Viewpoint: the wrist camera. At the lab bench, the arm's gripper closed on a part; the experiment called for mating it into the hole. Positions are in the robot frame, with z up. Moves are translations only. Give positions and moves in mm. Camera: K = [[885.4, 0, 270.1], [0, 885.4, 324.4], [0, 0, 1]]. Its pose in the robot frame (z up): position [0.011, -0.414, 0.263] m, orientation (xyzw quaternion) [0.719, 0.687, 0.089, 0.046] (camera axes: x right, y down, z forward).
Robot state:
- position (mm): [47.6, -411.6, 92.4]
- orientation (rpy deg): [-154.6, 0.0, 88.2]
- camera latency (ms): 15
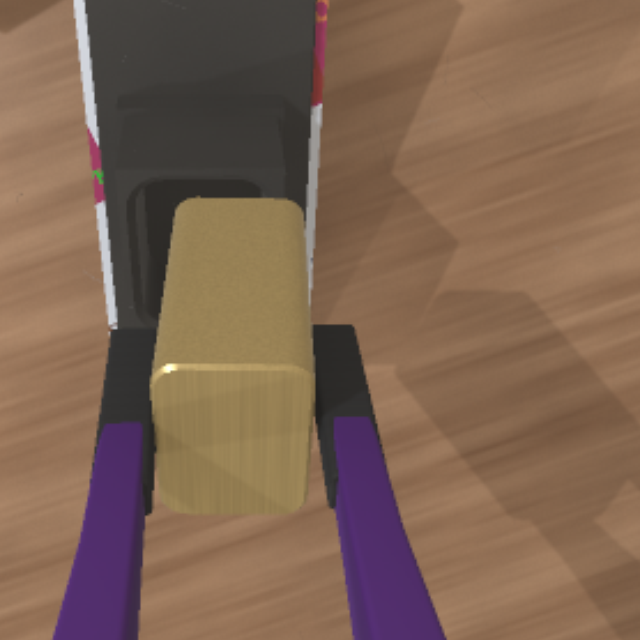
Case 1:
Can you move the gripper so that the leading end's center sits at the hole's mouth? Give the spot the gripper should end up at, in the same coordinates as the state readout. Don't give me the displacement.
[47.9, -419.9, 67.1]

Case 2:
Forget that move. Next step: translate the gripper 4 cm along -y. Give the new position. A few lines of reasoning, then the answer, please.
Now at [47.6, -411.6, 92.4]
Move by [0.0, -40.0, 0.0]
x: 47.6 + 0.0 = 47.6
y: -411.6 - 40.0 = -451.6
z: 92.4 + 0.0 = 92.4
Answer: [47.6, -451.6, 92.4]
